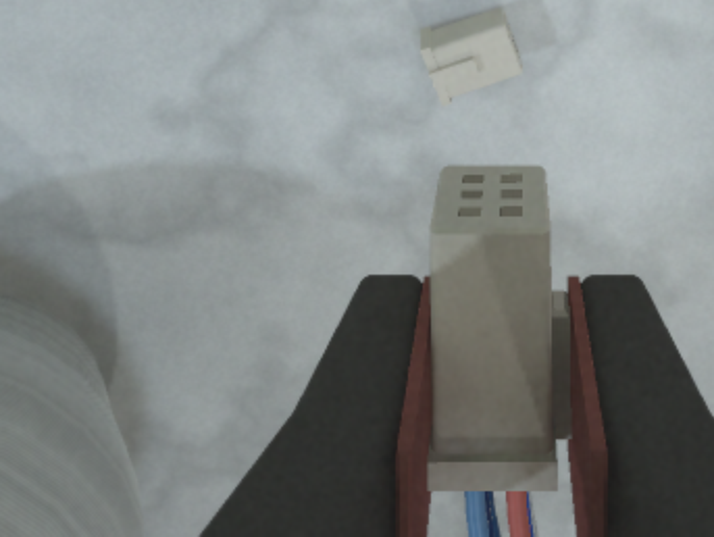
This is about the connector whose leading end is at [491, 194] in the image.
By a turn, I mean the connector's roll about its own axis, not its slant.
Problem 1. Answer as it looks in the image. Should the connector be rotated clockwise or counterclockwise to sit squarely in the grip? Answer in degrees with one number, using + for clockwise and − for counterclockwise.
-1
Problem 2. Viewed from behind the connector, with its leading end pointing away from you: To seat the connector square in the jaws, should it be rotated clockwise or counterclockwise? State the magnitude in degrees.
clockwise, 1°
